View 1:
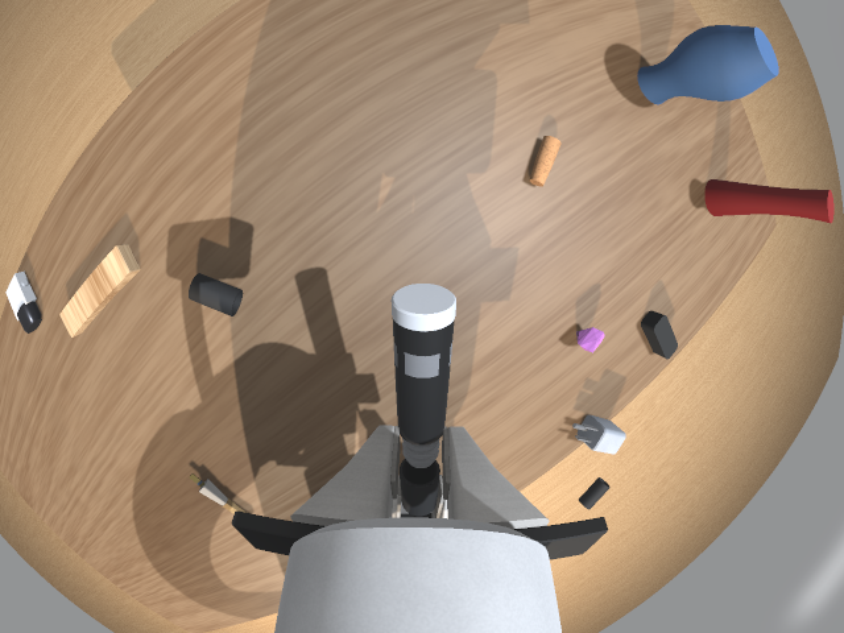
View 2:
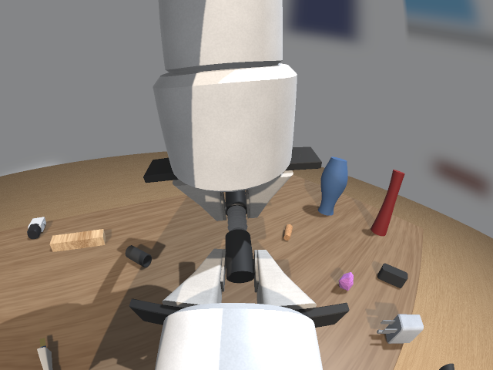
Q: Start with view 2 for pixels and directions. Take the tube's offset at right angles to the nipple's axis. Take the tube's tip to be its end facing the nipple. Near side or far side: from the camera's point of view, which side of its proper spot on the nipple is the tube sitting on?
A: Near side
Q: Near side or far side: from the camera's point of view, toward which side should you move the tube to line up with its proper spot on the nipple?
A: Far side
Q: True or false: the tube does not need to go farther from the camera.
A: False
